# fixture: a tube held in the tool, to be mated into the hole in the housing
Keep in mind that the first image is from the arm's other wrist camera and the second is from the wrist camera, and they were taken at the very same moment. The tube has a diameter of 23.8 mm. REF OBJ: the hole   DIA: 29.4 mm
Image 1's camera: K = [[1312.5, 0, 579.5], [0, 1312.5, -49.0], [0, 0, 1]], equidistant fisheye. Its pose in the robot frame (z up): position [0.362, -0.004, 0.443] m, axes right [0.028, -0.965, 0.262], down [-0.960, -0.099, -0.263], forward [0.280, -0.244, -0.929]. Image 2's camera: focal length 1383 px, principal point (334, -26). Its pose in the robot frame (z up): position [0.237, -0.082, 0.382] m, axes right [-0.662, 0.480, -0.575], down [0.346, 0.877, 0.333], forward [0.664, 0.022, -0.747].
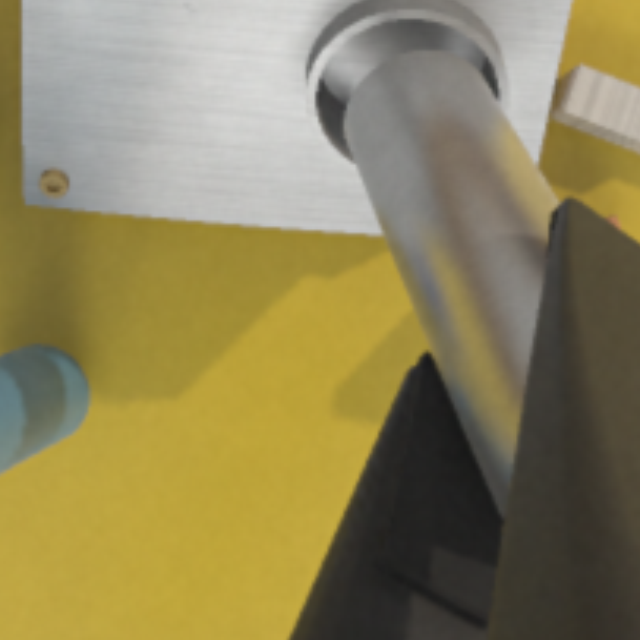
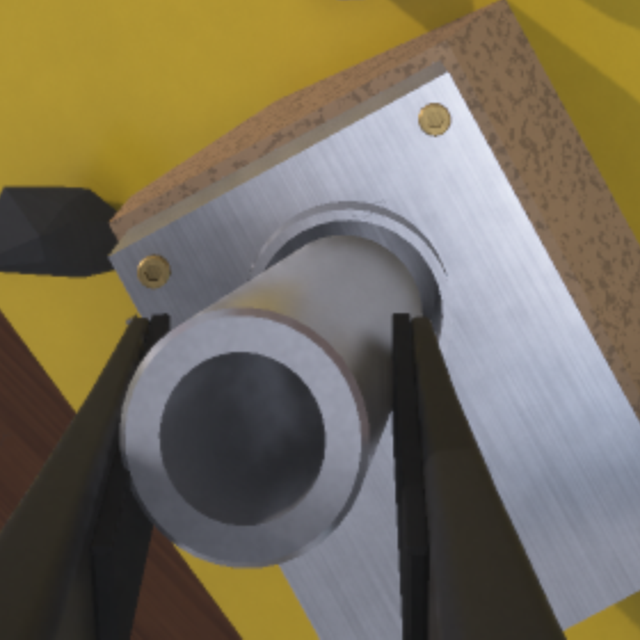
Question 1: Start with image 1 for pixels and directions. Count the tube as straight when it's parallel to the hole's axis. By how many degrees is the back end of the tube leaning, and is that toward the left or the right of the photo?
10°, toward the right.

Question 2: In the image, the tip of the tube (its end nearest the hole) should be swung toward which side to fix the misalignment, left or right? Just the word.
right

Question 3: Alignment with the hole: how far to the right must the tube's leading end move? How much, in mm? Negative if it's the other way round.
-1

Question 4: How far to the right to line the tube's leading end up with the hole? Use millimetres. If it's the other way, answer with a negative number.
-1

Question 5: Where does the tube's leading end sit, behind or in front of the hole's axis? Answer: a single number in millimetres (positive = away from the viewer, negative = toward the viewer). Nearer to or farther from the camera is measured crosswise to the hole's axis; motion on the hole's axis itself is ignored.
0
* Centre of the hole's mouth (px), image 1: (407, 100)
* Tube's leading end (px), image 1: (418, 117)
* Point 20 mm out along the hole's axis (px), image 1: (417, 171)
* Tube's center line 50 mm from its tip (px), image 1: (518, 316)
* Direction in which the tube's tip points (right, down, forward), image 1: [-0.35, -0.40, 0.85]
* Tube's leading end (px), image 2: (344, 314)
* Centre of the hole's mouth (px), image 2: (347, 314)
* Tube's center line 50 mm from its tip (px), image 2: (294, 375)
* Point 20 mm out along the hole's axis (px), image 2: (347, 353)
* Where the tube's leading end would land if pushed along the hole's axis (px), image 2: (344, 306)
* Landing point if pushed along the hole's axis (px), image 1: (416, 101)

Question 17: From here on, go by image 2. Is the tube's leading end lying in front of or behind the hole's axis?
In front

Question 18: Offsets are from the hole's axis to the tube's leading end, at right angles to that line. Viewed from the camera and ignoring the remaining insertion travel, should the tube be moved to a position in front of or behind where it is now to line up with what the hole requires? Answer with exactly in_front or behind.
behind
